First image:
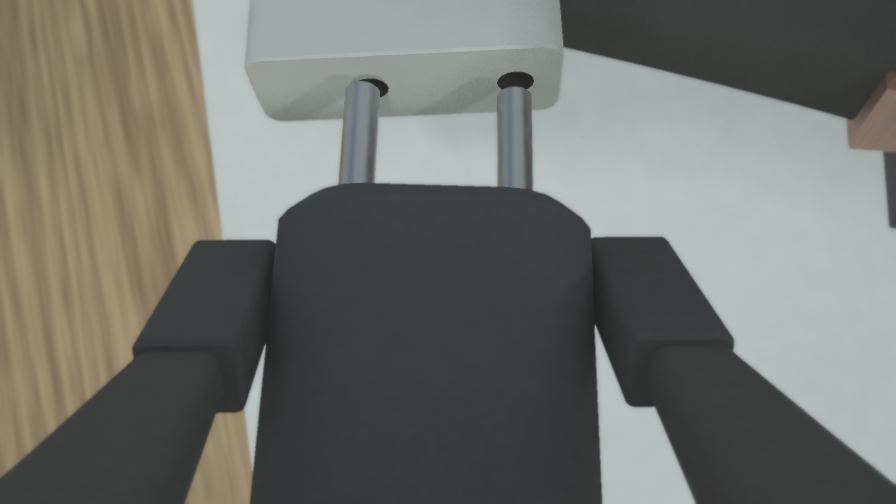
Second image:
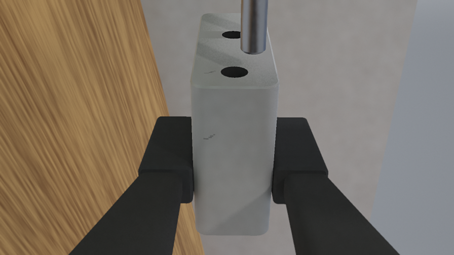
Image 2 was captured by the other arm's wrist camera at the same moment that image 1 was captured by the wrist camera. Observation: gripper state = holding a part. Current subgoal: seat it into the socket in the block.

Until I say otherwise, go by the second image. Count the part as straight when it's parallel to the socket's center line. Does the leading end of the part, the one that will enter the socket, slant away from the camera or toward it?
toward
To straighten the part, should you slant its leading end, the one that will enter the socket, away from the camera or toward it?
away
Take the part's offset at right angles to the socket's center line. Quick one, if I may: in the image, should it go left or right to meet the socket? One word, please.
left
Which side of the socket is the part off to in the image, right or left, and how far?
Right, 3.8 mm
